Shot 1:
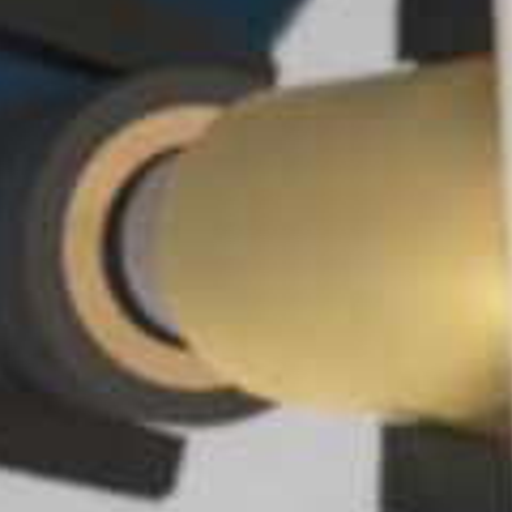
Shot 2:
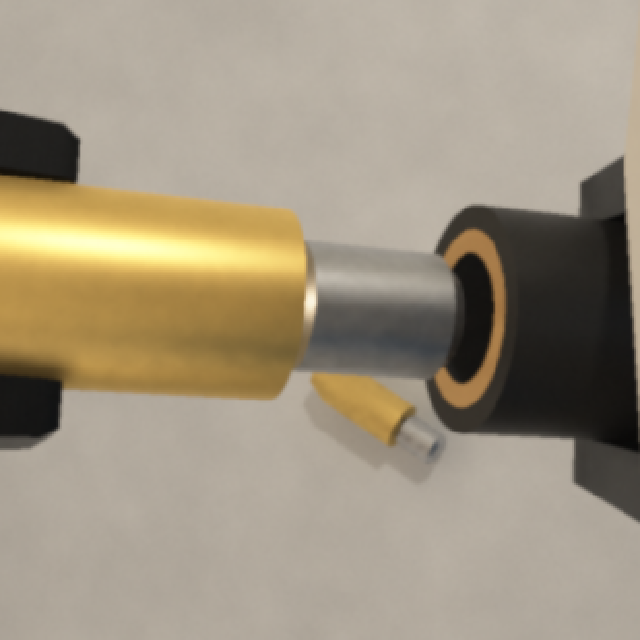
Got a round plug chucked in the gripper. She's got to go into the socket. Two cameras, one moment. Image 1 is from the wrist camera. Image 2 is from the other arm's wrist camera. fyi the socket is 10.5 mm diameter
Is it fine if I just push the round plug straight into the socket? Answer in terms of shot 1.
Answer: Yes. It's lined up and straight, so slide it straight in.
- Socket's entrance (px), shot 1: [198, 246]
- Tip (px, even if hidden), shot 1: [208, 243]
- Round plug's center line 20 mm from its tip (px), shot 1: [353, 243]
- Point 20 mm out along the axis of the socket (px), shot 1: [340, 247]
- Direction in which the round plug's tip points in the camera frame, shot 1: [-0.30, 0.10, 0.95]
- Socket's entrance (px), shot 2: [465, 317]
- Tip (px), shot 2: [446, 318]
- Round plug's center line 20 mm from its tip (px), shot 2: [197, 297]
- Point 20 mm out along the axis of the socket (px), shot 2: [219, 297]
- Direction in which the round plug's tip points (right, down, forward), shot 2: [0.92, 0.11, 0.38]
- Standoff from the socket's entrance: 2 mm
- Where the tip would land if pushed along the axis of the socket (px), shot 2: [465, 319]
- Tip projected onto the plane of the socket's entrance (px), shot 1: [198, 243]
